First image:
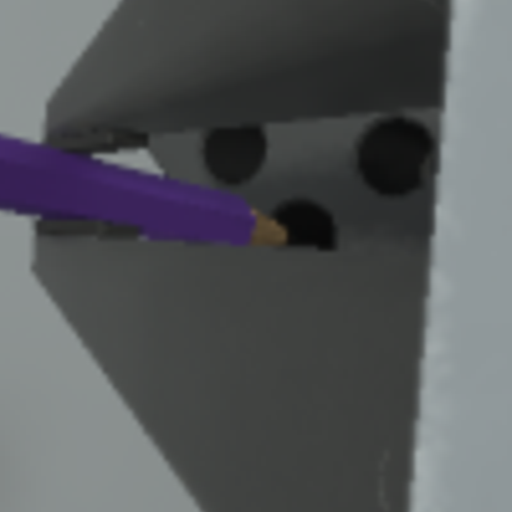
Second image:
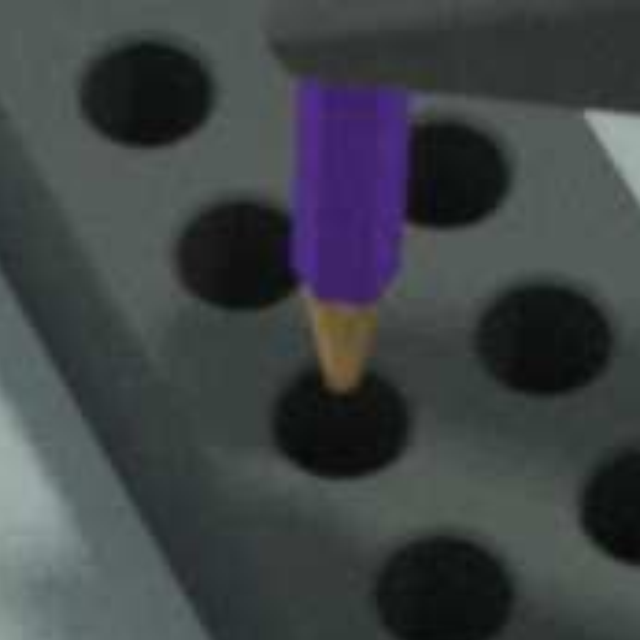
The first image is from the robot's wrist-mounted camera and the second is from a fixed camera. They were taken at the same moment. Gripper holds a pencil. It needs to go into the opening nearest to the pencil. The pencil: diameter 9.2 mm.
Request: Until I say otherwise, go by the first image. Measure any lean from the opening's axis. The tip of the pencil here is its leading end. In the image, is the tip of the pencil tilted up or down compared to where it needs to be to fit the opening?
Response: down
